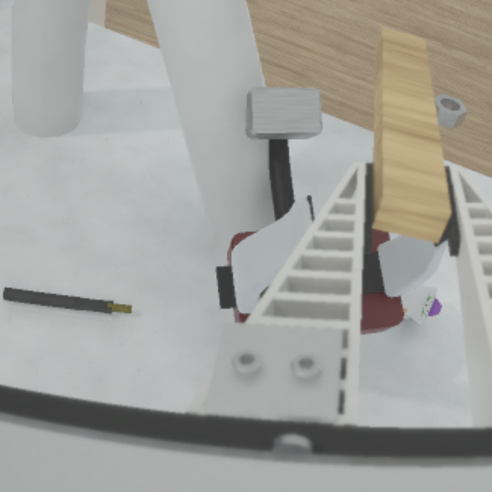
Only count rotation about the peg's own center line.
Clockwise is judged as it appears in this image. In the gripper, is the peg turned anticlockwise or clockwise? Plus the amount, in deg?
14° clockwise

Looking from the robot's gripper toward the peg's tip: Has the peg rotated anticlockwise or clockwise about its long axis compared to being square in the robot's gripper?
clockwise
